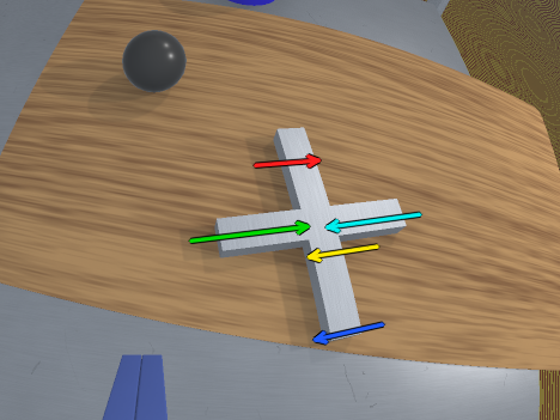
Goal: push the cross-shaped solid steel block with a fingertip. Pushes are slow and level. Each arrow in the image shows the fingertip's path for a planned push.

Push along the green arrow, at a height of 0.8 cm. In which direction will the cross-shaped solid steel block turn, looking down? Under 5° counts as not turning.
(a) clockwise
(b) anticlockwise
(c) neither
c
